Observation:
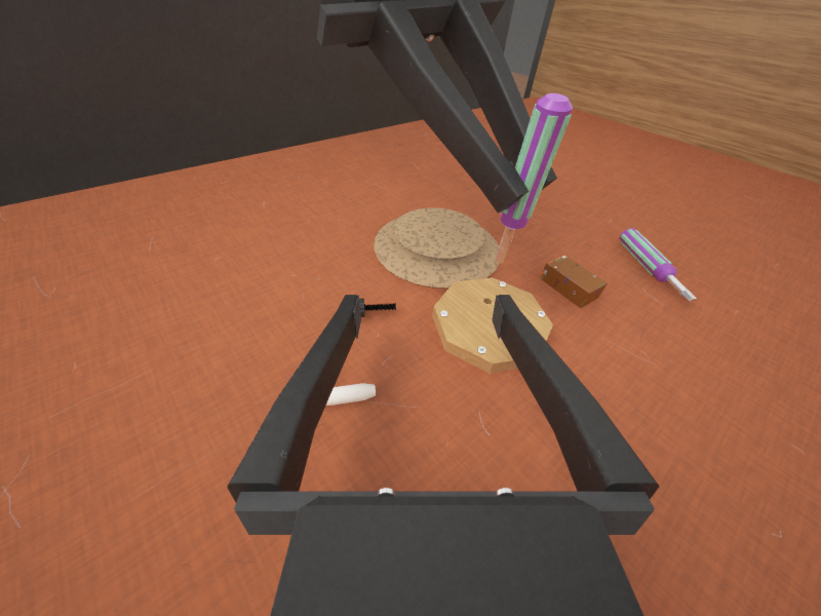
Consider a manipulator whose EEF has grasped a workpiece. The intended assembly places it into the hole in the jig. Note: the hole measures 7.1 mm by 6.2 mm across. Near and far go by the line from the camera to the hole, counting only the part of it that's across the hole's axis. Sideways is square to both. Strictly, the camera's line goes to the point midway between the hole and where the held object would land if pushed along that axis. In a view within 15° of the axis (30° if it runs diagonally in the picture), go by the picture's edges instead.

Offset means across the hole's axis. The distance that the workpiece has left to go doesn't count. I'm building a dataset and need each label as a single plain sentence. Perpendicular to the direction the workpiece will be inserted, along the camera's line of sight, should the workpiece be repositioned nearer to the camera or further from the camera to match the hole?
It should be repositioned further from the camera.

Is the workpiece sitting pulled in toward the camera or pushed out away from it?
Pulled in toward the camera, 3.0 mm.

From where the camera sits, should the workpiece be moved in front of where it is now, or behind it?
behind

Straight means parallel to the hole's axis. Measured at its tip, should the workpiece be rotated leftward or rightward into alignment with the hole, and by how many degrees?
Rightward, 1.9°

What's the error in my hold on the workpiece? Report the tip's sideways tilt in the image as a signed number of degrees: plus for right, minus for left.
-1.9°

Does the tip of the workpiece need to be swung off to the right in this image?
Yes.

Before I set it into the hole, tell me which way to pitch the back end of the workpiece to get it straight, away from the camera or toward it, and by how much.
Away from the camera by 4.8°

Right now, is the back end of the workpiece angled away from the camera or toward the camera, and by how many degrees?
Toward the camera, 4.8 degrees
